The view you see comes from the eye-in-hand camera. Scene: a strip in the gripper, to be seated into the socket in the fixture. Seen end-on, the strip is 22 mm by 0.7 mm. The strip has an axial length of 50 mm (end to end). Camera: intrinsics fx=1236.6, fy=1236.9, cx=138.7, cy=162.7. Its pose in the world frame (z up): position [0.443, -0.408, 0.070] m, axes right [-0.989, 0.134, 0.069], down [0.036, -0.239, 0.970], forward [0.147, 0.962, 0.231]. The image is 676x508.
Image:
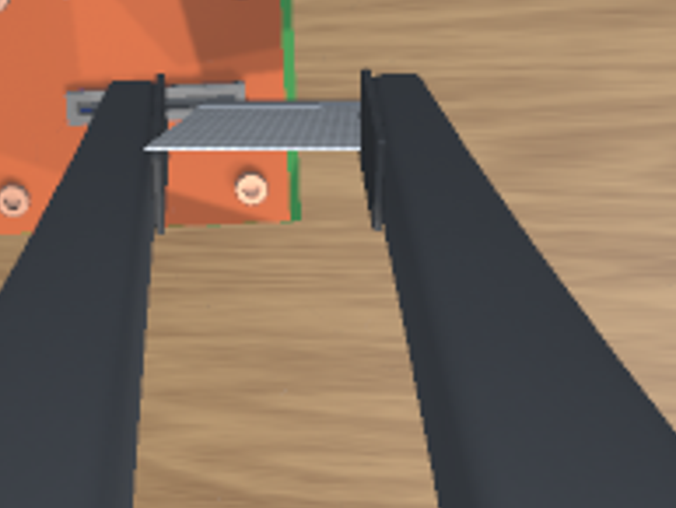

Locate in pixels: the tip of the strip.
[283, 102]

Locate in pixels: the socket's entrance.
[155, 104]

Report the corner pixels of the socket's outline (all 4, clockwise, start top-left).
[77, 103], [234, 94], [234, 105], [78, 114]

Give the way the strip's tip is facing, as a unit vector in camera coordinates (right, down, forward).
[0.18, -0.14, 0.97]

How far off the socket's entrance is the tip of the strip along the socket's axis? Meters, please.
Unclear from nearly end-on: probably 0.0000 to 0.0190 m. A side view would settle it.

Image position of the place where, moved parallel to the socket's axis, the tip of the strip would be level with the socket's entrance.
[282, 97]

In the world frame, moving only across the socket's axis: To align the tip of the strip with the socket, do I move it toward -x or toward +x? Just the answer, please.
+x

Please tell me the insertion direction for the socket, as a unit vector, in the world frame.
[0.07, 1.00, 0.00]

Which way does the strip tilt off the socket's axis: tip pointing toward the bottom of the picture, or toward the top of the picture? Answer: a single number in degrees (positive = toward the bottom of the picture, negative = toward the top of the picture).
5

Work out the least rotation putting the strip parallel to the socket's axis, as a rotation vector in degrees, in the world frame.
[-6, 0, -6]

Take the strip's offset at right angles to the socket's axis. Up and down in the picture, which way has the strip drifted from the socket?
Up

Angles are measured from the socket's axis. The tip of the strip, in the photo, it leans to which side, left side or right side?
right

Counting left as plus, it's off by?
-18.4 mm

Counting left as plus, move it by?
18.4 mm

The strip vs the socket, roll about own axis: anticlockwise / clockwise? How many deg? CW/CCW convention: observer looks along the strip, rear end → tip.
2° clockwise
